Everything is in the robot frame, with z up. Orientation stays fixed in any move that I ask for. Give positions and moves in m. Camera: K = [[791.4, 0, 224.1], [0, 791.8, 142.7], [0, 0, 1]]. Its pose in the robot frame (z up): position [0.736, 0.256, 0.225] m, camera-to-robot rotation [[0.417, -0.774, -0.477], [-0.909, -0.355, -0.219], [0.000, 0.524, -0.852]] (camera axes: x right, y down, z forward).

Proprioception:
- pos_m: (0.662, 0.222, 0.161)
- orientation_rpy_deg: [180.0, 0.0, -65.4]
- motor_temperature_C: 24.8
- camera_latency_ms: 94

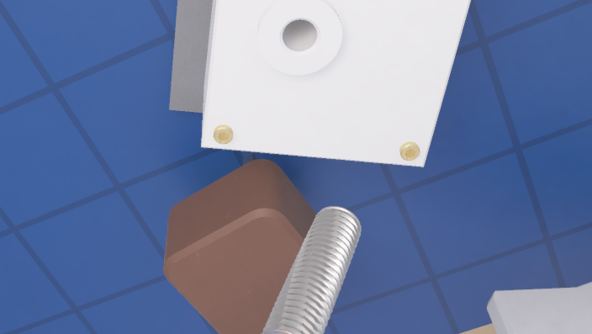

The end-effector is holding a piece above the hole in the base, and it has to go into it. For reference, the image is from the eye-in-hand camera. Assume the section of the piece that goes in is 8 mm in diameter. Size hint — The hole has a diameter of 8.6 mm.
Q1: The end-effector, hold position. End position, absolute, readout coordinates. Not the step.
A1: (0.662, 0.222, 0.161)

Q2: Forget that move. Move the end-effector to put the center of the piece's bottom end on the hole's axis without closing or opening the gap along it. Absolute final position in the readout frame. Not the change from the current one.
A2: (0.661, 0.222, 0.161)
